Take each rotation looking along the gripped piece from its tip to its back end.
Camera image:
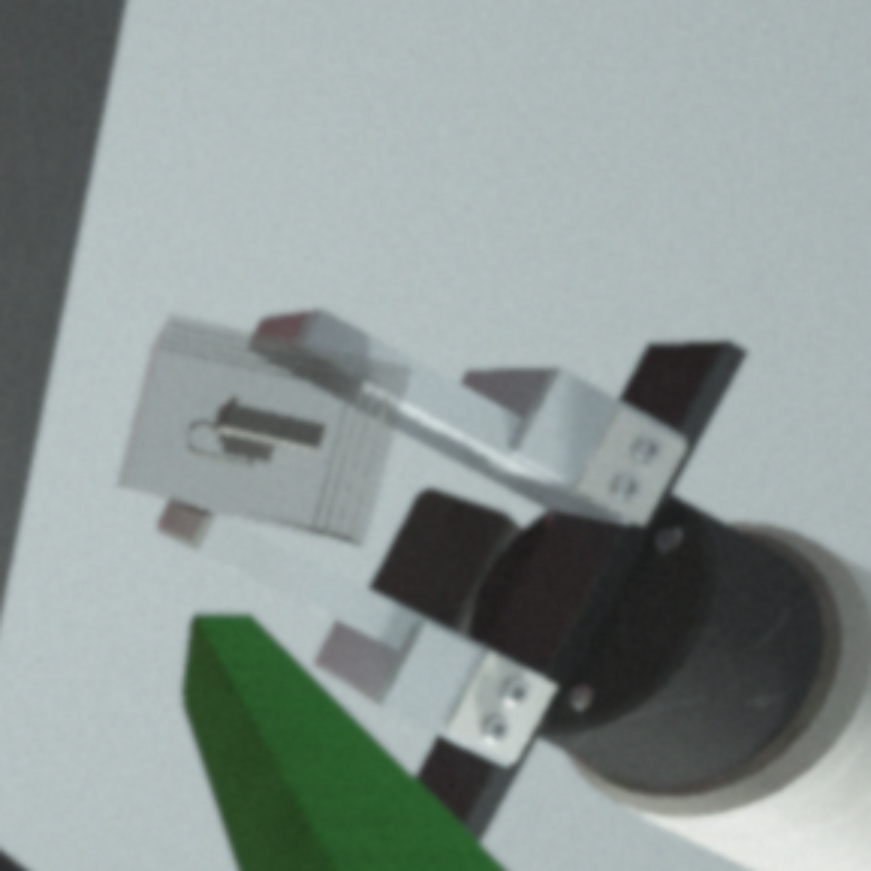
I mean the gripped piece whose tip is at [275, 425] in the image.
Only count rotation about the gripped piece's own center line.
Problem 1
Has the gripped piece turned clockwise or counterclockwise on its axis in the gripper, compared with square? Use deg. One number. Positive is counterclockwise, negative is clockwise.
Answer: 12.4
